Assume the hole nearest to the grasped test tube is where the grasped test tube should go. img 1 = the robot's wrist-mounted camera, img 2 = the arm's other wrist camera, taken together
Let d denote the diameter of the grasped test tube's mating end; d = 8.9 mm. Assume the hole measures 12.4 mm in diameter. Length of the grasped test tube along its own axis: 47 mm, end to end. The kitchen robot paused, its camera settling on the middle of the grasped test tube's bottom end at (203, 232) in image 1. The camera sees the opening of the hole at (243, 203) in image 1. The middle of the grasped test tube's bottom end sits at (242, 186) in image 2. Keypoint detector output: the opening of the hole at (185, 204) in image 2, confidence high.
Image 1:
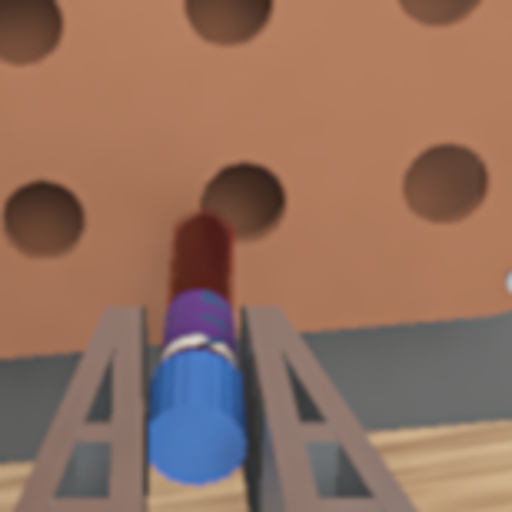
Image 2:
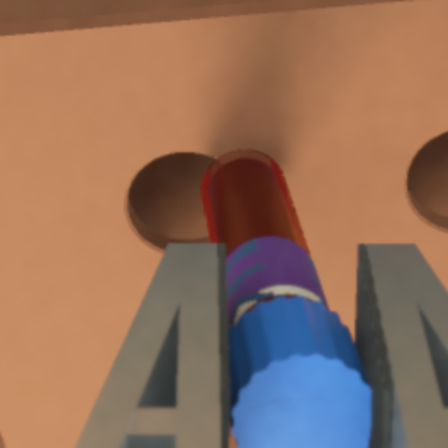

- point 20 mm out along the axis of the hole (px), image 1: (257, 257)
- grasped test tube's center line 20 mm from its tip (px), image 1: (200, 308)
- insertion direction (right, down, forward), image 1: [0.00, -0.27, 0.96]
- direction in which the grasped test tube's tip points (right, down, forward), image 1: [0.08, -0.39, 0.92]
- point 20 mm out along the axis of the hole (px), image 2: (183, 313)
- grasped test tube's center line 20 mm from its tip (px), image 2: (264, 268)
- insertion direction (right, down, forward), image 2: [0.00, -0.37, 0.93]
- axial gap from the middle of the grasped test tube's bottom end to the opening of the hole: 2.3 mm
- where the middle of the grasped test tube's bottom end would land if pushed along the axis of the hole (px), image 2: (242, 175)
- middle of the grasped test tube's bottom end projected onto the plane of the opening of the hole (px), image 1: (202, 226)

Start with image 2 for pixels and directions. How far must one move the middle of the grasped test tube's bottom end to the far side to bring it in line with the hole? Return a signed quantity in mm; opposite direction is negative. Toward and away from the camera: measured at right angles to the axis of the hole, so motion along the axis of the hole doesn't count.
3.5

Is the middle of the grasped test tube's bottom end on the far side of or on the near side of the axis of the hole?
near side

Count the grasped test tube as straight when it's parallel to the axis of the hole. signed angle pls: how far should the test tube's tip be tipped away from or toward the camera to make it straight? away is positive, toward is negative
-7°

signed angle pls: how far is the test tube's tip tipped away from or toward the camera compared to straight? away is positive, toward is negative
+7°

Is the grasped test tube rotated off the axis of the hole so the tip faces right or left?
left

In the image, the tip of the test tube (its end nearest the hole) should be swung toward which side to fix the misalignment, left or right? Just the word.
right

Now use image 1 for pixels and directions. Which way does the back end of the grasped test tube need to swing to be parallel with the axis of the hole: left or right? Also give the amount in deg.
6 deg right

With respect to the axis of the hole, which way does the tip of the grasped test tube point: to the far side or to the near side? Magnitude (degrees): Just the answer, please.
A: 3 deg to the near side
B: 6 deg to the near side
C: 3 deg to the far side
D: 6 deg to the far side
B
